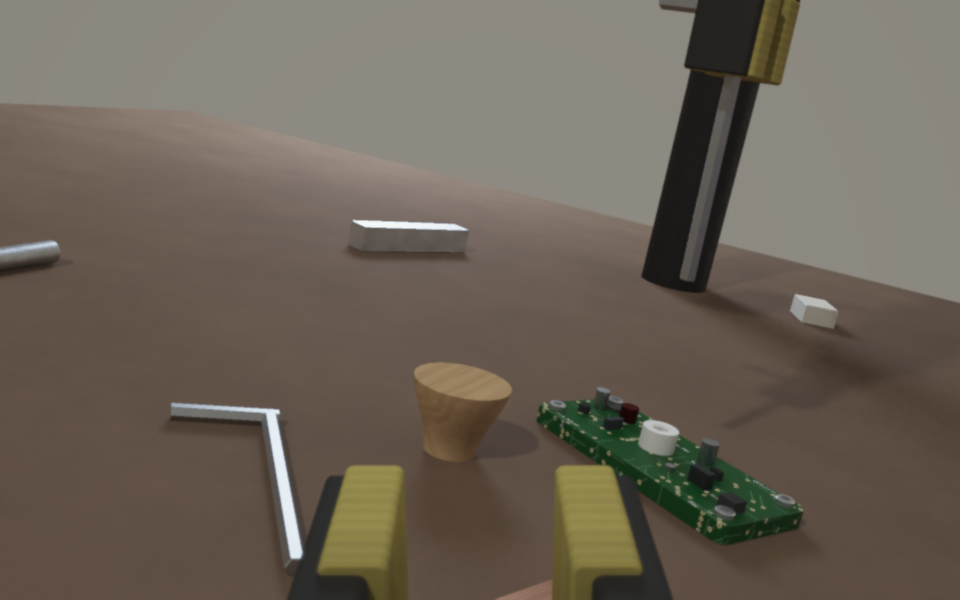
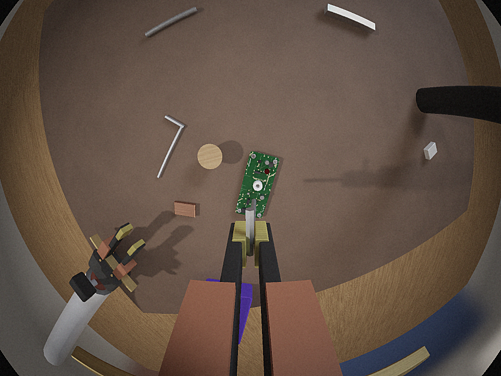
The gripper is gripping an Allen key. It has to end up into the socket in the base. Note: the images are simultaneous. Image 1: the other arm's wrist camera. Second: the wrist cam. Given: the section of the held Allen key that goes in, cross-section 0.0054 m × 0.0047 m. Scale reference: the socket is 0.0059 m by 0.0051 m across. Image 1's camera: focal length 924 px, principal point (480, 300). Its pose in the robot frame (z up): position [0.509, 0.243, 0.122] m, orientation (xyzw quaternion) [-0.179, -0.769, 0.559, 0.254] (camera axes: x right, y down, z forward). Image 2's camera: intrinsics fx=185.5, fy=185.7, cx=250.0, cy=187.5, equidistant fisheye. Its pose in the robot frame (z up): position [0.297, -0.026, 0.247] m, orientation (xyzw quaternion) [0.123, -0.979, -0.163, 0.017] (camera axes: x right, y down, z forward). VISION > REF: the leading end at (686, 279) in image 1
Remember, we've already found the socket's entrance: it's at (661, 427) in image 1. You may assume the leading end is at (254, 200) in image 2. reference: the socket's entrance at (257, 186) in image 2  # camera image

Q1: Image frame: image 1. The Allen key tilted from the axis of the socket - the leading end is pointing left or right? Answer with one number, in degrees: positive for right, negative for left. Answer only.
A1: 1
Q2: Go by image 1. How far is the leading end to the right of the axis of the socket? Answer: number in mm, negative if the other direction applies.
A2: -3.9
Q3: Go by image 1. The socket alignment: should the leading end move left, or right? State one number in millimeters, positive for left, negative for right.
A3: -3.9
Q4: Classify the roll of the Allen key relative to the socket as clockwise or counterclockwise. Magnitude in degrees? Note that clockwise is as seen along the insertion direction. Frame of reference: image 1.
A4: Unclear from this view: somewhere between 10 deg clockwise and 18 deg counterclockwise. A closer look or another angle would help.
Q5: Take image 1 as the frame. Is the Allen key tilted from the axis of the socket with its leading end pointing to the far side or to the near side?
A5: Far side
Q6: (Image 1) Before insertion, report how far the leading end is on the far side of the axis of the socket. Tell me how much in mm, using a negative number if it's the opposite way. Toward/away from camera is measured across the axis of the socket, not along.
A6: -4.2
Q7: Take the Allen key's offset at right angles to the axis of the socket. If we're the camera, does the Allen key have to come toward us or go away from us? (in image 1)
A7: away from us
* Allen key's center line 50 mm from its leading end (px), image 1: (721, 126)
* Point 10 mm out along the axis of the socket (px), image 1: (668, 401)
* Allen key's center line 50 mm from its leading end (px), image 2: (252, 224)
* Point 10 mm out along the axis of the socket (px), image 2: (258, 188)
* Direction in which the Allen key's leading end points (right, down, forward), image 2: [0.05, -0.32, 0.95]
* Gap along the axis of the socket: 53.0 mm
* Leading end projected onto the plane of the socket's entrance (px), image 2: (253, 185)
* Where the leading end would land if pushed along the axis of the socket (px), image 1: (648, 428)
